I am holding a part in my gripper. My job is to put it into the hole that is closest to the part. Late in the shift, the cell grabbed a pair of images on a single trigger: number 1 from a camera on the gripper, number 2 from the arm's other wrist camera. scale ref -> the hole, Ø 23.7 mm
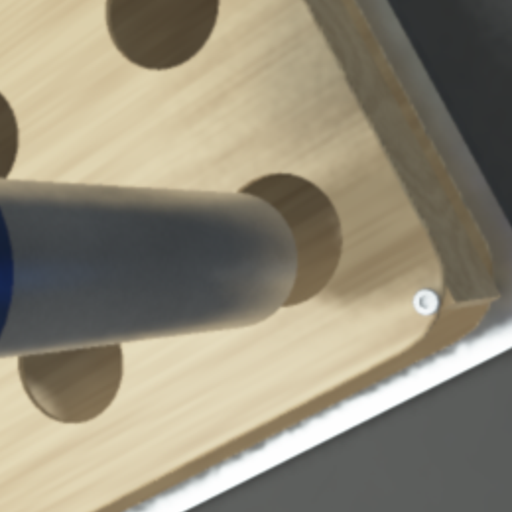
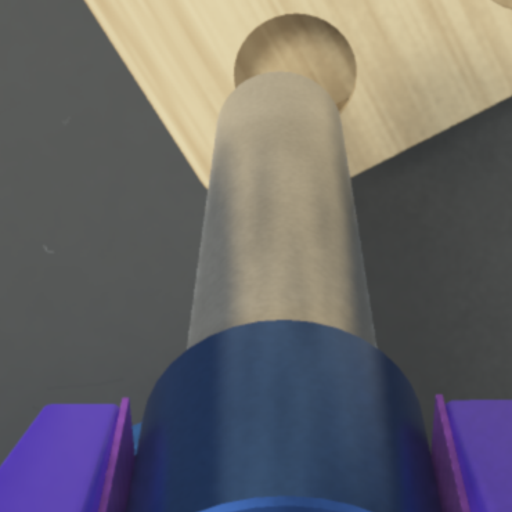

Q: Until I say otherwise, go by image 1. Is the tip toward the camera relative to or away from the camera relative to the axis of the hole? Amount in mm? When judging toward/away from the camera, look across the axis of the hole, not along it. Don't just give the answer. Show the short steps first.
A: Image 1: tip at [234, 260], hole at [278, 240]
Image 2: tip at [279, 132], hole at [295, 75]
Let g be the gap along the axis, d the offset away from image 1's camera, and s the offset downward in image 1
s ≈ 3.3 mm
In image 1 it looks 7.1 mm out along the axis: 0.39 g + 0.92 d - 0.01 s = 7.1
In image 2 it looks 9.5 mm out along the axis: 0.31 g - 0.95 d - 0.03 s = 9.5
Solving: g = 23.8 mm, d = -2.3 mm
Answer: toward, 2.3 mm
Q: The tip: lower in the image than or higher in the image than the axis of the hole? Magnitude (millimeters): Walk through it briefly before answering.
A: Tip at [234, 260], hole at [278, 240]
Gap along the axis ≈ 23.7 mm
Pushed straight in, it lands at [291, 258]
Its miss has a component of 18.7 px down in the image
Scale that way ≈ 5.71 px/mm
Offset = 18.7 / 5.71 = 3.3 mm
Answer: lower, 3.3 mm
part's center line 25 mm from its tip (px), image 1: [162, 262]
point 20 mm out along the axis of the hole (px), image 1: [230, 240]
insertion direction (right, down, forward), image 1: [0.51, 0.00, 0.86]
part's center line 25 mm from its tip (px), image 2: [279, 192]
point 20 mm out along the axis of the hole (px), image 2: [297, 111]
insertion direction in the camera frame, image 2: [0.01, -0.52, 0.86]
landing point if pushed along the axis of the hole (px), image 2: [278, 88]
